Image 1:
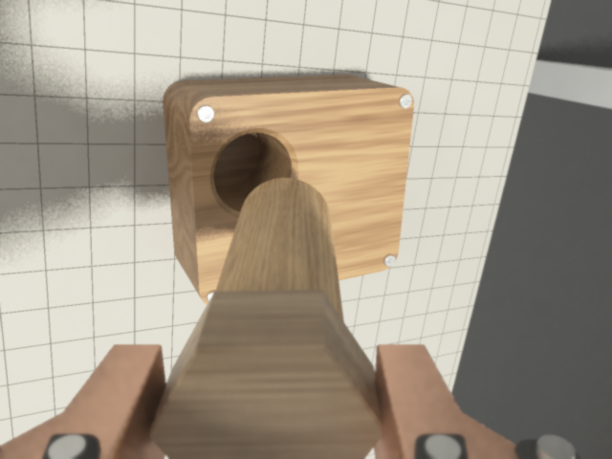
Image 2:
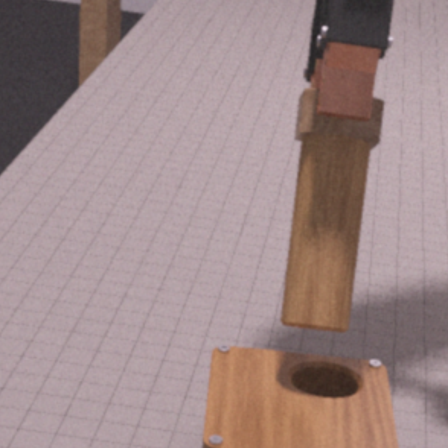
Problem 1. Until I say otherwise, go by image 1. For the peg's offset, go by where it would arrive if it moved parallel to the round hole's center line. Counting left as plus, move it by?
0.7 mm
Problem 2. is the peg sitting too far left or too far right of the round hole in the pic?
too far right
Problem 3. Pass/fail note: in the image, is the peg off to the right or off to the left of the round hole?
Off to the right
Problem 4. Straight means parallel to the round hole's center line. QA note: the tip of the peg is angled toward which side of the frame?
Right
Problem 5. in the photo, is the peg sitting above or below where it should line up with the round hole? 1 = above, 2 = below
2
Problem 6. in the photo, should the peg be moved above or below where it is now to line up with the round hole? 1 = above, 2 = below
1
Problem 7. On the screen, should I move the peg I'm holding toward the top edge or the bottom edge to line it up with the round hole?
top
